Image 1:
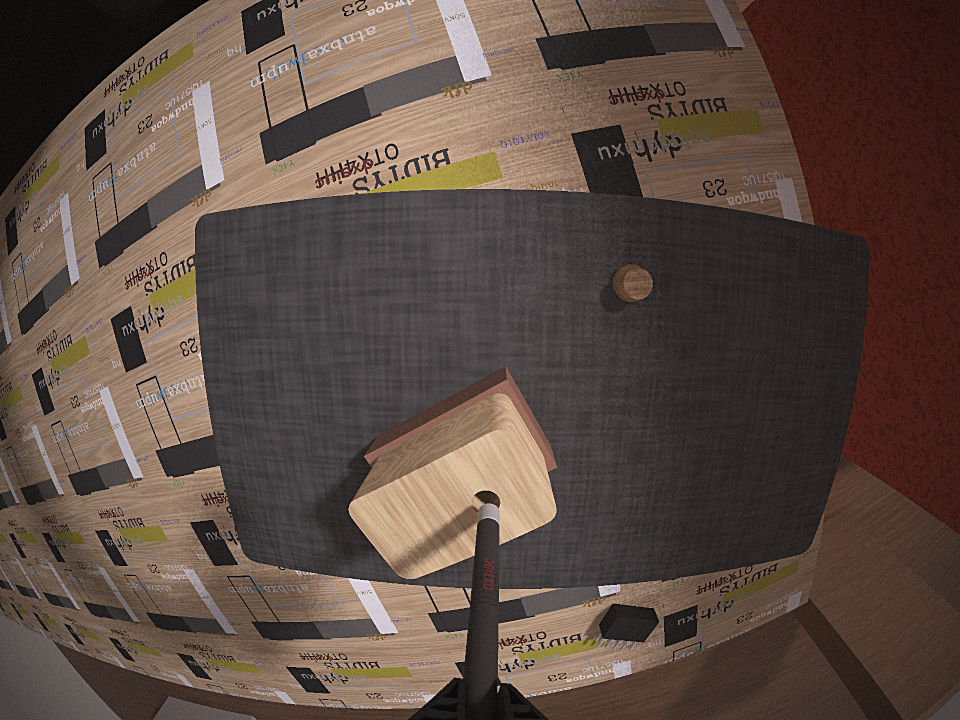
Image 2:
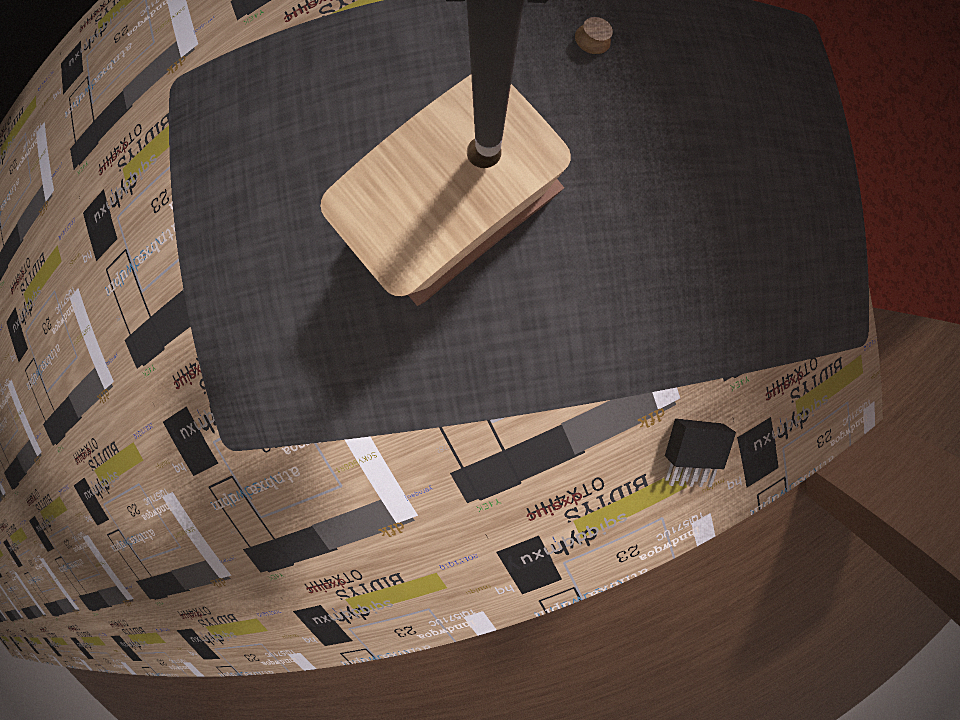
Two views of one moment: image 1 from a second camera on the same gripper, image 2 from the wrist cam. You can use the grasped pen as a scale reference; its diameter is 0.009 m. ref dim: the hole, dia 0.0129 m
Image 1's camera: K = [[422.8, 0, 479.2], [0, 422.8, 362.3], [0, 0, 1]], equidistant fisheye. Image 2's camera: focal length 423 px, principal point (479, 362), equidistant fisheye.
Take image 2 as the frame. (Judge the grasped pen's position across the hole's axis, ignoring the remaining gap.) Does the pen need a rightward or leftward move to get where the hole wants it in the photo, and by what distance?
Leftward, 1.4 mm
